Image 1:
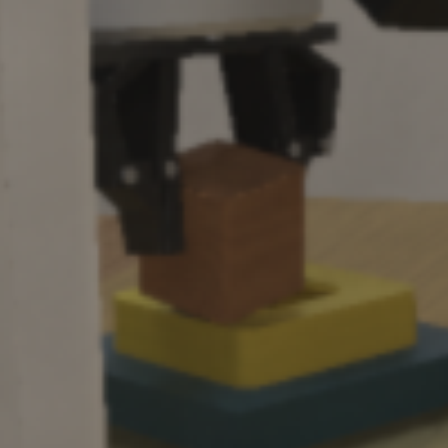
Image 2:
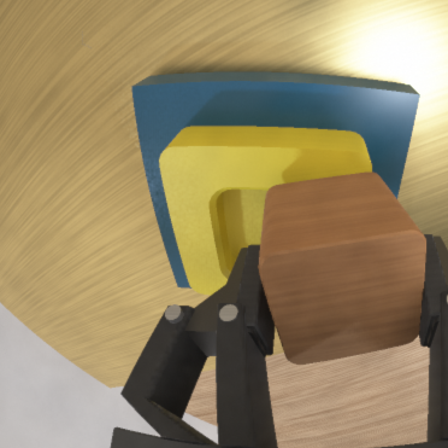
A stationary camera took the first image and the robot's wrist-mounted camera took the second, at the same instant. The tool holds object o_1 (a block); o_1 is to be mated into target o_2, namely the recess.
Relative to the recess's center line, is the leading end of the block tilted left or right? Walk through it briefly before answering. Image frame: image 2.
Leading end at [328, 229]
30 mm back along its center line: [344, 289]
If it were straight, that would be at [334, 304]
The difference has a component of 8.7 px right
At about 4.01 px/mm, that's 8.7 / 4.01 = 2.2 mm
Its tail end leans asin(2.2 / 30) = 4° that way, so its leading end points left
=> left
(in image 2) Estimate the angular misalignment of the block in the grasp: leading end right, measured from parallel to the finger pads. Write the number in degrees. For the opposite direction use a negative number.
-9
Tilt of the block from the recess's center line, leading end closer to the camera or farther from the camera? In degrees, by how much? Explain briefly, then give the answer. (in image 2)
If it were straight, the block would be seen about 39° from end-on
It's seen about 30° from end-on
Its tail end leans 39 - 30 = 9° closer to the camera, so its leading end points farther from the camera
=> 9° farther
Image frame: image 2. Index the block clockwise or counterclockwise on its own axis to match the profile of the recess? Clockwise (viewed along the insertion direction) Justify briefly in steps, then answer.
Across its leading end, its midline runs from [275, 238] to [381, 221]
Matched to the recess, that would run from [274, 230] to [380, 229]
So it's rolled about 9° counterclockwise
=> clockwise
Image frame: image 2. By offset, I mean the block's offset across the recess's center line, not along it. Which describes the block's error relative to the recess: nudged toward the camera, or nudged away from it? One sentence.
It's nudged toward the camera.
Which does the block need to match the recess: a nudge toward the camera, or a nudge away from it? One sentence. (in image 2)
It needs a nudge away from the camera.
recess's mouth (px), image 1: [246, 292]
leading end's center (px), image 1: [221, 290]
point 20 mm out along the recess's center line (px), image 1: [243, 224]
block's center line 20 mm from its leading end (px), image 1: [221, 224]
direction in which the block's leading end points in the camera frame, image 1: [-0.03, 0.95, 0.31]
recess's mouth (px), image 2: [275, 242]
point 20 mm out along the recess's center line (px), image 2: [271, 285]
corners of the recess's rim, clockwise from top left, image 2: [212, 192], [338, 196], [329, 283], [227, 280]
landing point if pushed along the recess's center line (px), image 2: [328, 219]
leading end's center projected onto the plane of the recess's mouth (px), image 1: [222, 309]
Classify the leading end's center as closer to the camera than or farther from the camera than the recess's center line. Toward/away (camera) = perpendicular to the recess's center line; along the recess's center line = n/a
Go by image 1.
closer
